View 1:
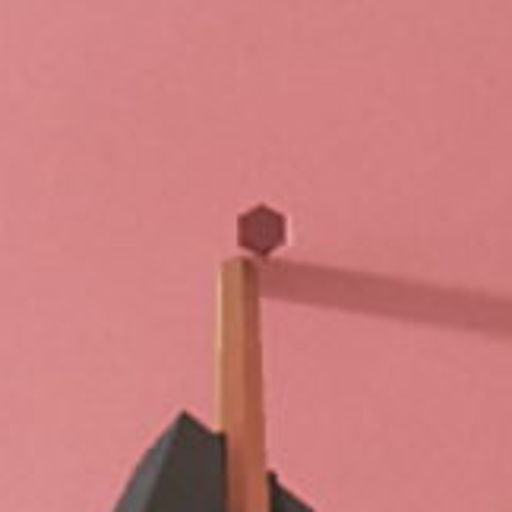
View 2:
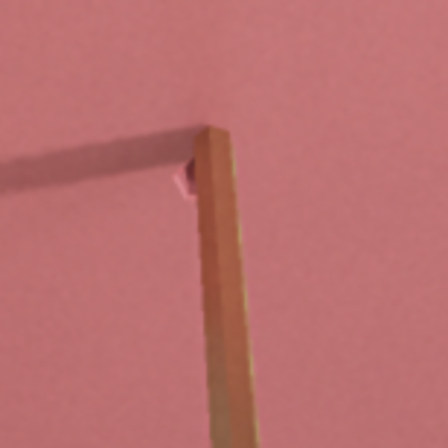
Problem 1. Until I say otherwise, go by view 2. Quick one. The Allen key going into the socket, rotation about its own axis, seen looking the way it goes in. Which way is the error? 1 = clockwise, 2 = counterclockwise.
1

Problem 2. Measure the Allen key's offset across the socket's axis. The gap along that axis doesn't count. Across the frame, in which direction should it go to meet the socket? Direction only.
left

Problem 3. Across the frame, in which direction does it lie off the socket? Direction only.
right

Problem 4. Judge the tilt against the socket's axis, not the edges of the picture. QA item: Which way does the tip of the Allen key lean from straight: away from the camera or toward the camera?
The tip leans 6° away from the camera.

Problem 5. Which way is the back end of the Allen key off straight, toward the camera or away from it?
Toward the camera, by 6°.

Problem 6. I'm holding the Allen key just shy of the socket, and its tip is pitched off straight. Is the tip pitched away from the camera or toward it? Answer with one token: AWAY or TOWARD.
AWAY

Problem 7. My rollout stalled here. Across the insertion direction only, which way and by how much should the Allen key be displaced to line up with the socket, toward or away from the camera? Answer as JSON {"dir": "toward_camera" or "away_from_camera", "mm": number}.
{"dir": "away_from_camera", "mm": 3.8}
